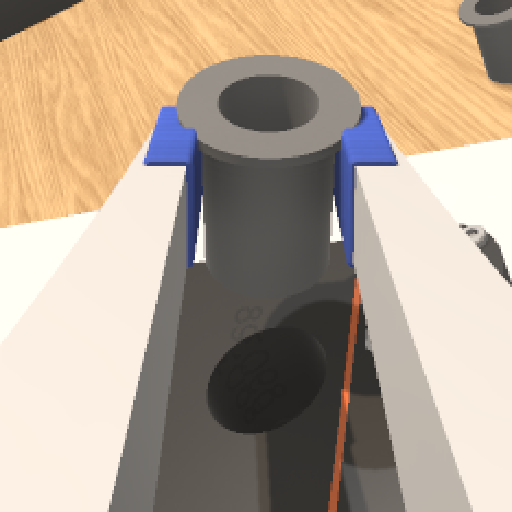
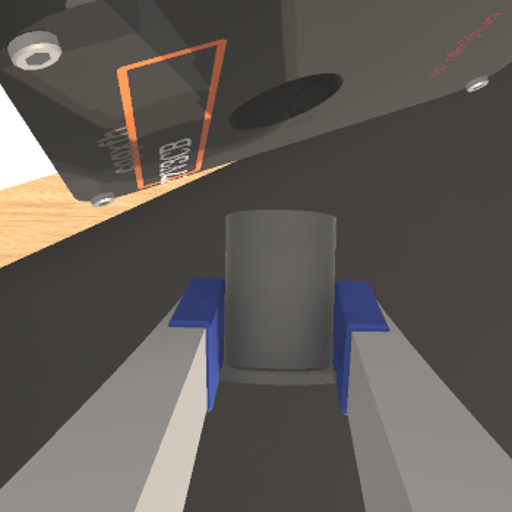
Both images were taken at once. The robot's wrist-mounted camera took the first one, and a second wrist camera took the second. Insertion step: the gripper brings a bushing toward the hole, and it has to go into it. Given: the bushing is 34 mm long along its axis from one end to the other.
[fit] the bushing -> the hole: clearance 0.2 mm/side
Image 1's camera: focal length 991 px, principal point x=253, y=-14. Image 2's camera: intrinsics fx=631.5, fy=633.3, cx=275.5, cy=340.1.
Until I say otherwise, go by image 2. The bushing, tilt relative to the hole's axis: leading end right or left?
right
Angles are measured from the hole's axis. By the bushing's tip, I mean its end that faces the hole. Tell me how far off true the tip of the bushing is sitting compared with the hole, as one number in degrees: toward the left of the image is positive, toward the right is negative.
-20°
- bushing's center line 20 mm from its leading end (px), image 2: x=279, y=311
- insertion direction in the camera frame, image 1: [0.35, 0.84, 0.42]
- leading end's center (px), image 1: x=267, y=253
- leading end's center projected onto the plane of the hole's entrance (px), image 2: x=251, y=131
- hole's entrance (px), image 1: x=266, y=377
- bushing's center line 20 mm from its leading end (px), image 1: x=268, y=167
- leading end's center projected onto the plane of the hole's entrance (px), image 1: x=301, y=324
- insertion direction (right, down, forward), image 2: [-0.33, -0.94, -0.06]
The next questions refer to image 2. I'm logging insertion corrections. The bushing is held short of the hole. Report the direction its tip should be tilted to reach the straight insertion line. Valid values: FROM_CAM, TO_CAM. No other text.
TO_CAM
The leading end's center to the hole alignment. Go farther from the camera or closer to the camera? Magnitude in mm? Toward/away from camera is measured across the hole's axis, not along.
10 mm closer
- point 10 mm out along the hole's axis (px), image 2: x=301, y=152
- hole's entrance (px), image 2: x=285, y=103
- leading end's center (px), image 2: x=281, y=218
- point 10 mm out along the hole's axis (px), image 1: x=247, y=340
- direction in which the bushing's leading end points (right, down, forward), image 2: [0.02, -1.00, -0.05]
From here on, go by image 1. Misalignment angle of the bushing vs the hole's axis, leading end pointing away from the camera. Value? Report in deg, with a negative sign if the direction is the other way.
8
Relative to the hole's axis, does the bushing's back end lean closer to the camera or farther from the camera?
closer
